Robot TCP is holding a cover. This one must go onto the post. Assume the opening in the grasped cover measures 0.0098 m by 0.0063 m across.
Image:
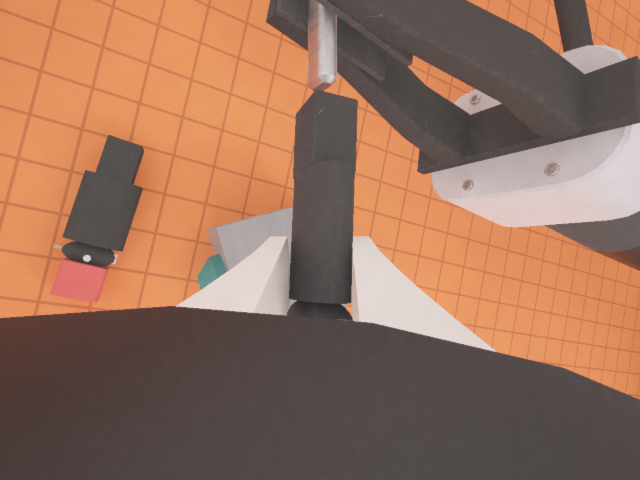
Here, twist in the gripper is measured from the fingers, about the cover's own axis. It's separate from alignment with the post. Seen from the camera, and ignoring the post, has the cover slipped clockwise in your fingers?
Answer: Yes
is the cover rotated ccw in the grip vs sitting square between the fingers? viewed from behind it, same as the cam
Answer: no
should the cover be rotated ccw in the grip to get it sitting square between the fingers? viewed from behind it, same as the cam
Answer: yes
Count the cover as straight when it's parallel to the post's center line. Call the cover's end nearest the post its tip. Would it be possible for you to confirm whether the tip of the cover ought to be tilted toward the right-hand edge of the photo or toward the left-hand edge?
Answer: It ought to be tilted toward the left-hand edge.
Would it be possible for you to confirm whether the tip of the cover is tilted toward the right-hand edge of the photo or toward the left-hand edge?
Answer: It is tilted toward the right-hand edge.
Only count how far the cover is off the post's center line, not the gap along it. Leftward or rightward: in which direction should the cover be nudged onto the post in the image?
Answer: Leftward
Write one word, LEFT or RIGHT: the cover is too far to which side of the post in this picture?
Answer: RIGHT
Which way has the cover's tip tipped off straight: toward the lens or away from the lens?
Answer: Away from the lens, by 2.4°.
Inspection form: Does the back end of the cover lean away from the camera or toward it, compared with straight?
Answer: The back end leans 2.4° toward the camera.
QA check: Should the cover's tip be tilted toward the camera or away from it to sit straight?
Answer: The tip should be tilted 2.4° toward the camera.
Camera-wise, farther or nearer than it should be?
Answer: Farther
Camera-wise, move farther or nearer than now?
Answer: Nearer
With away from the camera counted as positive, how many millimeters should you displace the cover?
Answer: -2.3 mm
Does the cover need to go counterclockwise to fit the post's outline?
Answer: No
